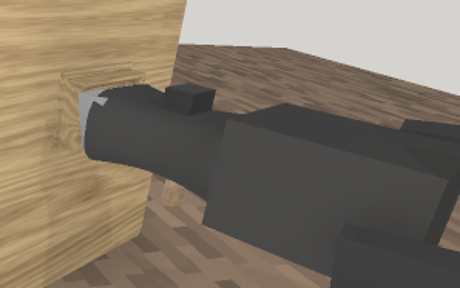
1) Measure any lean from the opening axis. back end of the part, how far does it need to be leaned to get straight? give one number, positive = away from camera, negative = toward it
+2°

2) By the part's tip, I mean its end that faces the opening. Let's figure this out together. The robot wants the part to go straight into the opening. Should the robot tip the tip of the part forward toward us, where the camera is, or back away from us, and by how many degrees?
Forward toward us, 2 degrees.

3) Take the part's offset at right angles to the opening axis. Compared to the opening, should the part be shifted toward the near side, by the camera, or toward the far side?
Toward the far side, 13 mm.

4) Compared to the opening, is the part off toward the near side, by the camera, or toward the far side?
Toward the near side, 13 mm.

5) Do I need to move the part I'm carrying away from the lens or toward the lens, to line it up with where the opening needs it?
I need to move it away from the lens.
